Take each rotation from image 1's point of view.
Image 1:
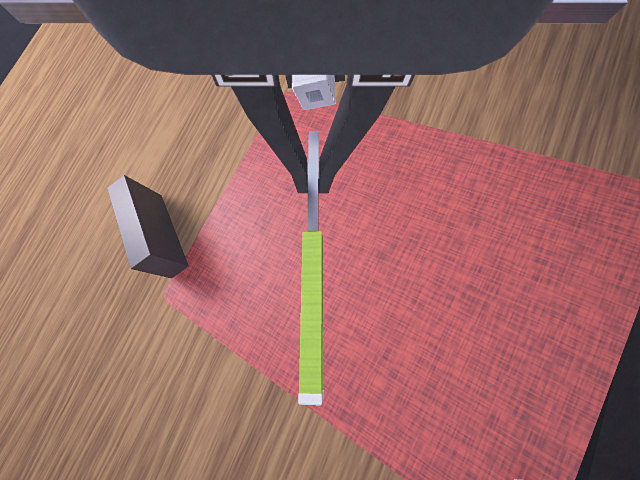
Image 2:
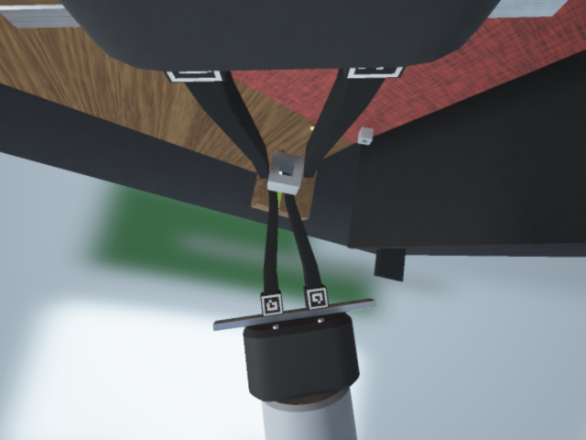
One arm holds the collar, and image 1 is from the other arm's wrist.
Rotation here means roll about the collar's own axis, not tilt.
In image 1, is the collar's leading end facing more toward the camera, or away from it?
Toward

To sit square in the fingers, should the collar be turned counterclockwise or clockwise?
Clockwise
